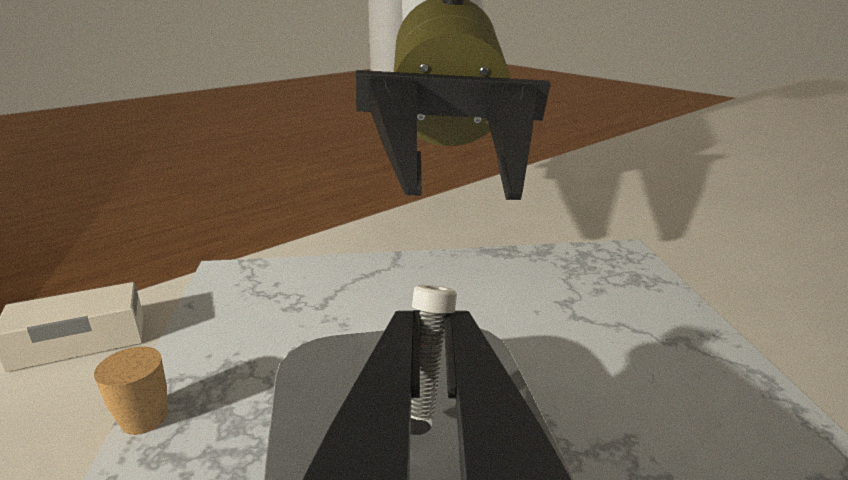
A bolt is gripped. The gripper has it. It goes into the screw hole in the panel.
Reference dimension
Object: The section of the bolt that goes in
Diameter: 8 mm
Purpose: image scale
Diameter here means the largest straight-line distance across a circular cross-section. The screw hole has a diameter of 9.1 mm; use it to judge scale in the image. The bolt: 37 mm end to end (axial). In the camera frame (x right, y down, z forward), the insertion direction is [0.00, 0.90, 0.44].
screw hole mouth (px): [416, 423]
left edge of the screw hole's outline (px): [401, 423]
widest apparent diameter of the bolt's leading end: 26 px
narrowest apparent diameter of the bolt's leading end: 10 px
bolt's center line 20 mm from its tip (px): [428, 347]
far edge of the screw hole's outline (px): [416, 412]
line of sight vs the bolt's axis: 70°
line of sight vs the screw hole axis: 45°
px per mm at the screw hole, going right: 3.3
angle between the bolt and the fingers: 115°
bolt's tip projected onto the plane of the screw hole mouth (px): [420, 431]
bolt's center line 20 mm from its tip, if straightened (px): [420, 359]

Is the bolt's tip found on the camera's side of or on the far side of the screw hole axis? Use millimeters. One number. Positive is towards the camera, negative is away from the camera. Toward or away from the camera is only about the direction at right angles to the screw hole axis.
+3.1

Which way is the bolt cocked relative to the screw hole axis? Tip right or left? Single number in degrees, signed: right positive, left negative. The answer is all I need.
-7

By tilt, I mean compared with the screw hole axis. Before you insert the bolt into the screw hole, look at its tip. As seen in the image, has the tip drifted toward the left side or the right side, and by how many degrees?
The left side, 7 degrees

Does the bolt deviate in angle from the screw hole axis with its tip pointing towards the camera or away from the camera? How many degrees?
23° towards

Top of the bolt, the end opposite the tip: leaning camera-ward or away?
Away

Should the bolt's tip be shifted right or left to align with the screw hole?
left
